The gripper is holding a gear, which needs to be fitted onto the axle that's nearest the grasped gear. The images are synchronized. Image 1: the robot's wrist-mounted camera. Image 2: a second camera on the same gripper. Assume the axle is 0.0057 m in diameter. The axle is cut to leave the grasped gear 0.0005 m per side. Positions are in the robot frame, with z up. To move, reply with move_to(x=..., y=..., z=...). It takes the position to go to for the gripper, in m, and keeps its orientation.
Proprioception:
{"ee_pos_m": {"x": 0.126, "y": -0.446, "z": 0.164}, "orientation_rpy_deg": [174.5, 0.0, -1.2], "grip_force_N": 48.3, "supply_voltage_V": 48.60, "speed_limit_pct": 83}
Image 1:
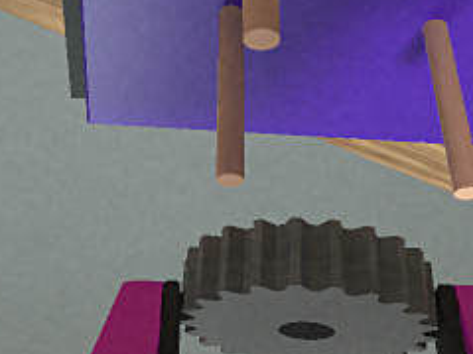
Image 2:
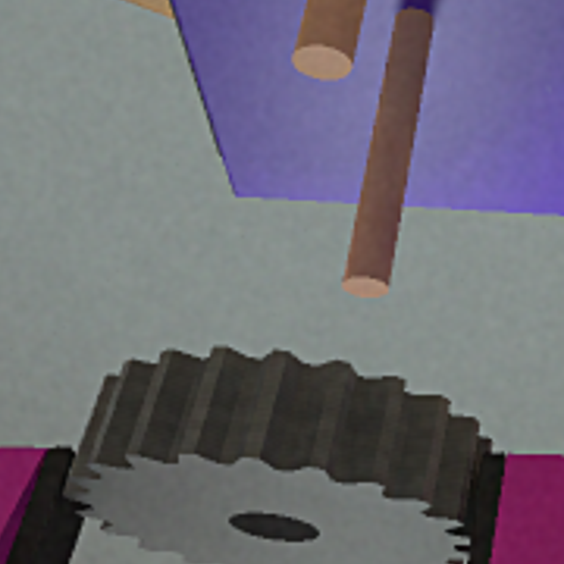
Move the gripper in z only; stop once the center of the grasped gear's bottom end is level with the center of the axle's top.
move_to(x=0.126, y=-0.446, z=0.130)
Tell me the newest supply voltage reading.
48.60 V
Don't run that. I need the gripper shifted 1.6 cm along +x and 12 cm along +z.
move_to(x=0.142, y=-0.446, z=0.284)
